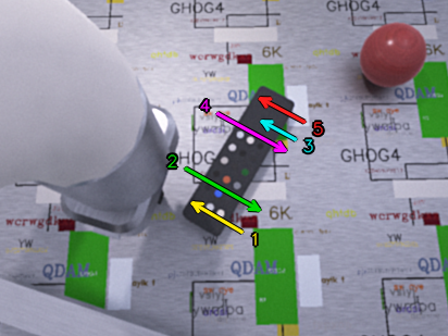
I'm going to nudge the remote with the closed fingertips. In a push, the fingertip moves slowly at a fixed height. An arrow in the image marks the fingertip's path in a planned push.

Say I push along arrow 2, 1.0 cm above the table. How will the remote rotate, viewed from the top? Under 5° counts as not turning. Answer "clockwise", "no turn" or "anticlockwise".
anticlockwise
